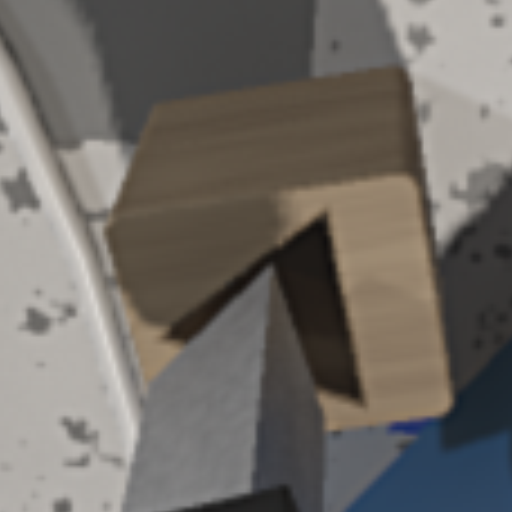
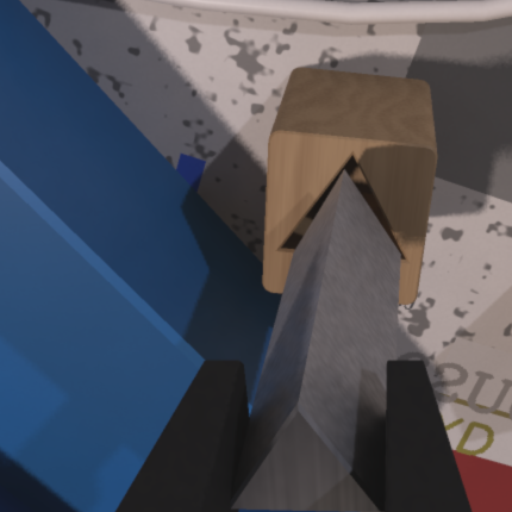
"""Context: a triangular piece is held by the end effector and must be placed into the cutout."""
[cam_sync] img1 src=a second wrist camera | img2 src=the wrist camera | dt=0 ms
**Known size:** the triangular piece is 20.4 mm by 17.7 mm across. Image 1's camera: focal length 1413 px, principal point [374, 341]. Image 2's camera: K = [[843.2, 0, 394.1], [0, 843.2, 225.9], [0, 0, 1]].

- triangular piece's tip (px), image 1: [249, 354]
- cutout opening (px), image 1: [283, 320]
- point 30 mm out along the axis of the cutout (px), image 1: [266, 465]
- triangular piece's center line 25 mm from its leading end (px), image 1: [234, 488]
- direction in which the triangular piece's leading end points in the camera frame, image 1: [-0.02, -0.50, 0.86]
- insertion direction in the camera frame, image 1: [0.00, -0.48, 0.88]
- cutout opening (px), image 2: [346, 223]
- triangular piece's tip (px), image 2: [346, 225]
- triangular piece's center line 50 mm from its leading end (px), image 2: [315, 406]
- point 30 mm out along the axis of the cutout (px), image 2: [337, 310]
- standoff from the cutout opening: 7 mm
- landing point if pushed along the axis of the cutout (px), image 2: [348, 207]
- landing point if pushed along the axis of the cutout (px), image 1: [253, 324]

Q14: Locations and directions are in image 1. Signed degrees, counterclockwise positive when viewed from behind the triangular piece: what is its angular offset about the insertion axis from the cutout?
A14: +6

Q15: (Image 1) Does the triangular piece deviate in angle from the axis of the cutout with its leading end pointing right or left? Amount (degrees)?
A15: left, 1°

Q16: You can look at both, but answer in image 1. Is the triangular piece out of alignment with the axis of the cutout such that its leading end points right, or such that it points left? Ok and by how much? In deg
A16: left, 1°

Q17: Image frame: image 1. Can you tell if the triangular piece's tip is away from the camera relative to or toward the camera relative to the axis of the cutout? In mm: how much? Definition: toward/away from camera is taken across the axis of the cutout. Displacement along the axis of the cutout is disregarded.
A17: away, 1 mm

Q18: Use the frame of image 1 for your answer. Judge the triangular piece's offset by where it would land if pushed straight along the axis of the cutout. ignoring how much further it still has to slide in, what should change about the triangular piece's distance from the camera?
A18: make it closer

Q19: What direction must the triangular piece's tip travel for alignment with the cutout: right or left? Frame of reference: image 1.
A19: right

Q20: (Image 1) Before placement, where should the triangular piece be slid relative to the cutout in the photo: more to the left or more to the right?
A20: It should be slid more to the right.

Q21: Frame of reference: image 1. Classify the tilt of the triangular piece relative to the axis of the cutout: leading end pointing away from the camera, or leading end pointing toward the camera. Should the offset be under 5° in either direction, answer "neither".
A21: neither
